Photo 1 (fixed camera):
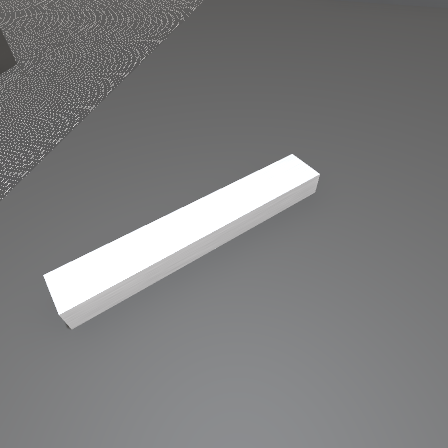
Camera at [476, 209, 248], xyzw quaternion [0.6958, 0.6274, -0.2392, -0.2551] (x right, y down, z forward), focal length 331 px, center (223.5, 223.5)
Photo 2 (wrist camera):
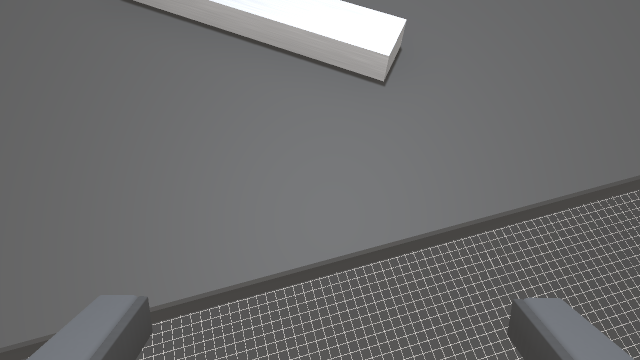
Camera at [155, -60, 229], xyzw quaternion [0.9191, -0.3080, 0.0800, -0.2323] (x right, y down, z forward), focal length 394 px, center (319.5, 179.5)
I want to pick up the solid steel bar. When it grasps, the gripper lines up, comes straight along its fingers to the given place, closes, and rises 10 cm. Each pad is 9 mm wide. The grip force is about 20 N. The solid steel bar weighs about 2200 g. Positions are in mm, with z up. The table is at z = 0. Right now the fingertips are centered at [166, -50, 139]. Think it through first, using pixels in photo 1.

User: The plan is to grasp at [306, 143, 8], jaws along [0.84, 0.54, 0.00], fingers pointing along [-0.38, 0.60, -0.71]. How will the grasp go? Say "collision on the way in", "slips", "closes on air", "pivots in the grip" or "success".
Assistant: Open fingertips: [113, 237] and [156, 295]
Their height above the table: 8 mm
Way in: clear.
The fingers overlap it by 30 mm from their tips.
Width at the pads: 42 mm
Once gripped, the pads press on it head-on.
Weight: about 2200 g
Center of mass: [199, 227]
That's more twist than the pads can resist.
Answer: pivots in the grip
